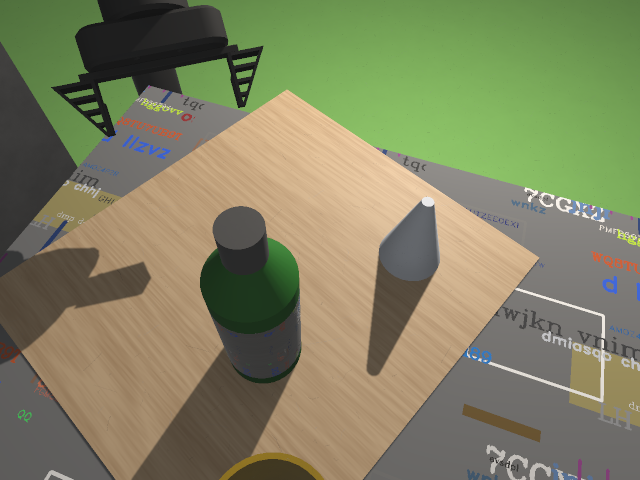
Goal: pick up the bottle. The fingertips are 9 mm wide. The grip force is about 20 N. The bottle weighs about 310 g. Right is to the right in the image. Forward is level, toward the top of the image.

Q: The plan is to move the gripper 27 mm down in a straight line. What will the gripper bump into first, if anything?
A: Nothing
